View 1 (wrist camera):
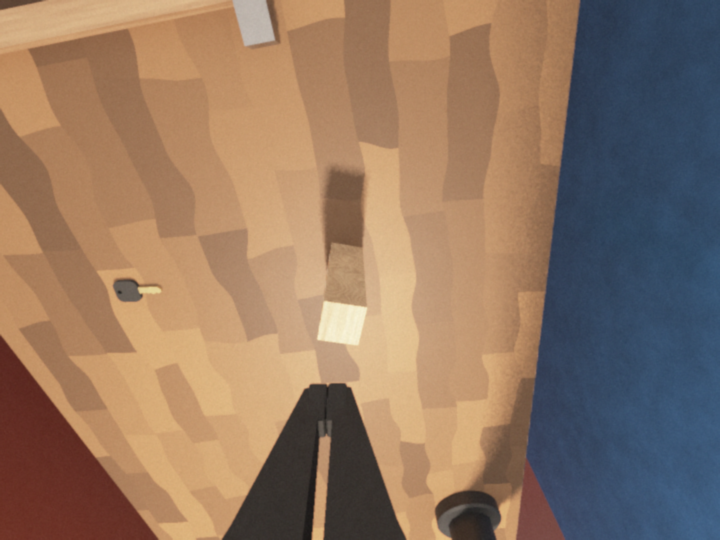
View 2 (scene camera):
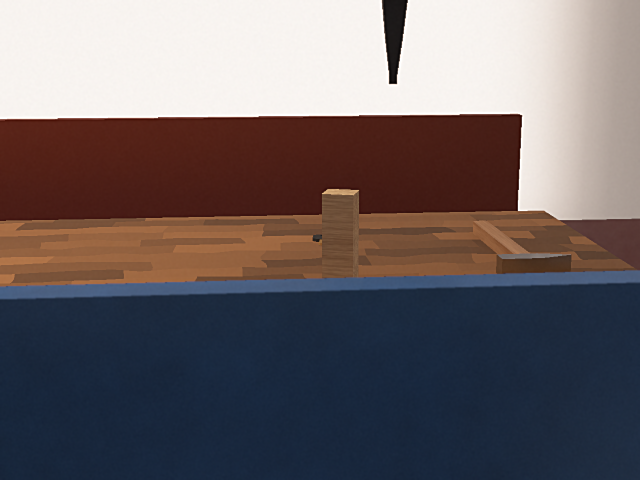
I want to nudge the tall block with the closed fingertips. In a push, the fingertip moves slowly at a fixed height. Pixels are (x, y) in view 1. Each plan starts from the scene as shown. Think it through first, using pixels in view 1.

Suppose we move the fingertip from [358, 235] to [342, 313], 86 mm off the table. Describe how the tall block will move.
Center of mass: [343, 287]
The push is 86 mm up, and the edge of the base is 16 mm past the center of mass.
Tipping takes table friction over about 0.2, and most tables have more.
Answer: It starts to tip over.

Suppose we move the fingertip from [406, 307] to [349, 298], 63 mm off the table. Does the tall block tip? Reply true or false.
Center of mass: [343, 287]
The push is 63 mm up, and the edge of the base is 14 mm past the center of mass.
Tipping takes table friction over about 0.2, and most tables have more.
Answer: true
